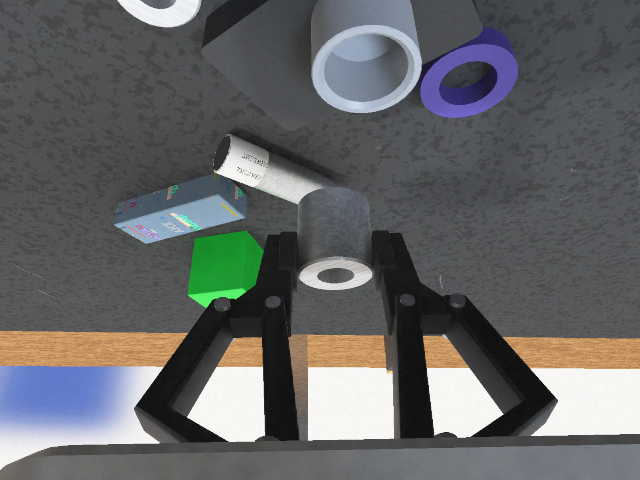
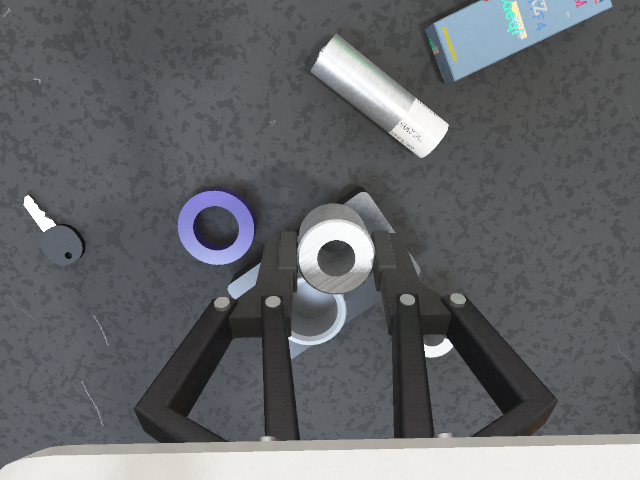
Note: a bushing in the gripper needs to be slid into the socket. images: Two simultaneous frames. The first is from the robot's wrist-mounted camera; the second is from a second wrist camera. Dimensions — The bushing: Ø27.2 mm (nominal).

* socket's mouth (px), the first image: (366, 74)
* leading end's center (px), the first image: (333, 207)
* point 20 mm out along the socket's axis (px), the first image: (370, 121)
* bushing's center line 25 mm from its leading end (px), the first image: (335, 266)
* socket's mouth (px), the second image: (309, 312)
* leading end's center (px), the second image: (332, 236)
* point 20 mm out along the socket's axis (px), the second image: (309, 330)
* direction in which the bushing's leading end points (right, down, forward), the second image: [-0.02, -0.27, 0.96]
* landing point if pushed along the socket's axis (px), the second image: (330, 223)
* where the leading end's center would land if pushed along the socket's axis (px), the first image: (331, 159)
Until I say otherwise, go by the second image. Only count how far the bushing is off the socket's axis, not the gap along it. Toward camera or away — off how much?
42.8 mm toward the camera.
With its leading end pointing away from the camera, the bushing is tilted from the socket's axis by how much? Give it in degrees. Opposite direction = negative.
-1
